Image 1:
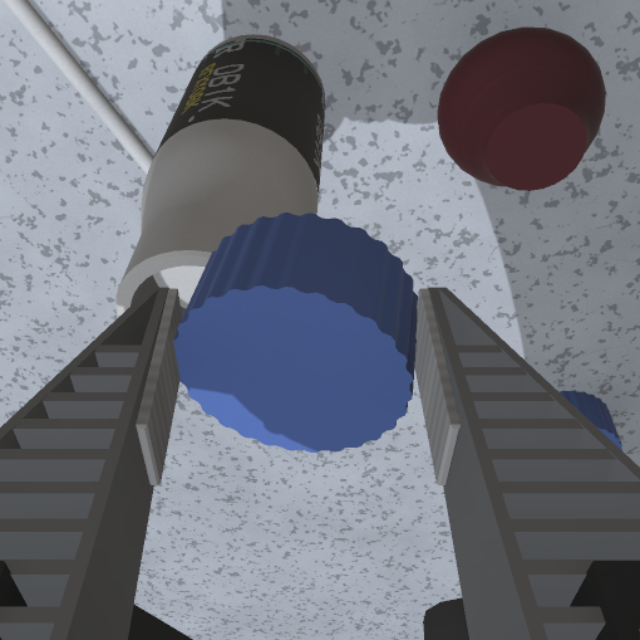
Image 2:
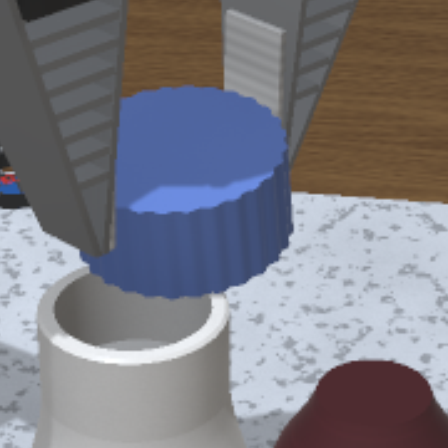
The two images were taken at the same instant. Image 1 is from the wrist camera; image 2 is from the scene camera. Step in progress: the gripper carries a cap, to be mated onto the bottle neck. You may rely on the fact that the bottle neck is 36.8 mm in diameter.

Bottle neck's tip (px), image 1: (200, 321)
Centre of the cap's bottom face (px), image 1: (309, 302)
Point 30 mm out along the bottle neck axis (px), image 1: (170, 436)
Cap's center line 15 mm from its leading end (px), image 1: (295, 356)
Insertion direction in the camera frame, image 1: [0.06, -0.63, 0.77]
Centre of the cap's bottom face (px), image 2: (184, 231)
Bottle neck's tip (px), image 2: (133, 306)
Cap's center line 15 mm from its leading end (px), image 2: (178, 169)
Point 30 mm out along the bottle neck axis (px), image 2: (128, 169)
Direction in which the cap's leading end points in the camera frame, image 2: [0.07, 0.78, 0.62]
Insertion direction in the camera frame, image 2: [0.01, 0.84, 0.54]
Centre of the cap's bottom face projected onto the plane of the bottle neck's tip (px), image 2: (185, 243)
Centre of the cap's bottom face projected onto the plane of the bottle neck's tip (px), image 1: (309, 293)

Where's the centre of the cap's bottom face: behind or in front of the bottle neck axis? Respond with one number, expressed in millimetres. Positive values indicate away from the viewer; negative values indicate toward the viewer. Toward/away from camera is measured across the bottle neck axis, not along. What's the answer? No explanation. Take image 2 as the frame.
22.8

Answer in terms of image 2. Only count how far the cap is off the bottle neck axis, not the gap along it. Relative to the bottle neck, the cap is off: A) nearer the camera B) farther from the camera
B

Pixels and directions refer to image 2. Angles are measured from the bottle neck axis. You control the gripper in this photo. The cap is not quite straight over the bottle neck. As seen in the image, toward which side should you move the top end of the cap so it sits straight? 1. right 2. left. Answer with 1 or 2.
1

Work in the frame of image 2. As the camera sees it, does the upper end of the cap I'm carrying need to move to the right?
Yes

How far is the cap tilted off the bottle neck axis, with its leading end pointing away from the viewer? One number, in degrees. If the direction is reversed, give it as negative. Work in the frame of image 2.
6

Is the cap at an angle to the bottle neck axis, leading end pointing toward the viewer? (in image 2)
No

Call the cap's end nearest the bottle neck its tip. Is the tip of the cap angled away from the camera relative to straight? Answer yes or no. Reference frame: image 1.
no

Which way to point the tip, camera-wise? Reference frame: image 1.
Away from the camera.
